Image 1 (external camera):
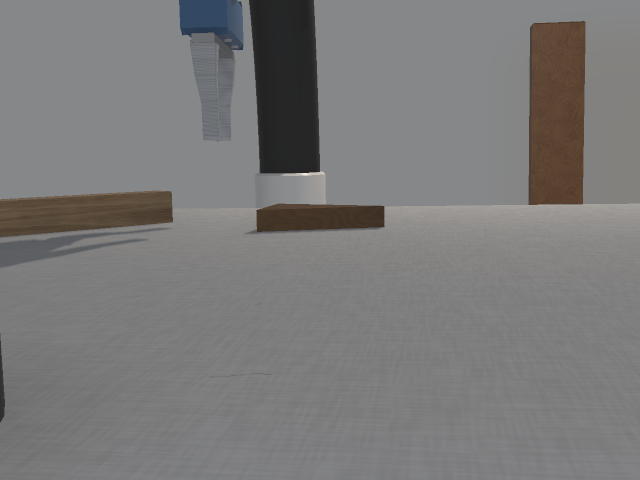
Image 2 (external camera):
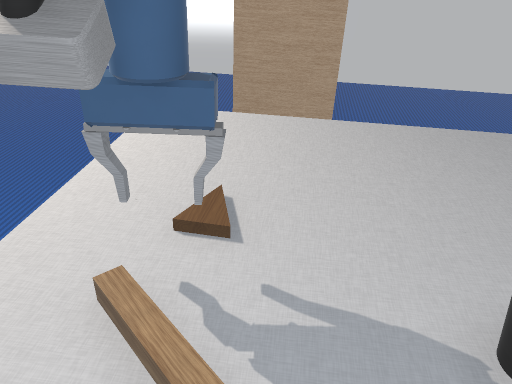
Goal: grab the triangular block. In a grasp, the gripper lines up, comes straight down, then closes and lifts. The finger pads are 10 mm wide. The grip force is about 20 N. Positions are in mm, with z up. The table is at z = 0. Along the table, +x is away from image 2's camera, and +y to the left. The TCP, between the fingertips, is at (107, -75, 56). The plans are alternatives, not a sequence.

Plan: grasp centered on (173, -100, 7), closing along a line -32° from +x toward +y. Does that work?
No.

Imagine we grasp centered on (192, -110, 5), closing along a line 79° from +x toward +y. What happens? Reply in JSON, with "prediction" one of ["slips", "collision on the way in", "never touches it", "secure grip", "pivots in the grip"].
{"prediction": "secure grip"}

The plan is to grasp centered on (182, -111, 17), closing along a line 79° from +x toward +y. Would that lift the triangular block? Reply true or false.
false

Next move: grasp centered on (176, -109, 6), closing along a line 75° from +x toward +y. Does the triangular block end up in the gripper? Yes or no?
Yes

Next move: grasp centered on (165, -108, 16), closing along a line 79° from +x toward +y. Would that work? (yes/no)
no

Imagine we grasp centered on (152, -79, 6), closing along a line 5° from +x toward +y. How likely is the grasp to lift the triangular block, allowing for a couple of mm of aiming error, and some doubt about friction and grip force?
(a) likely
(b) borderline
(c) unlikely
b
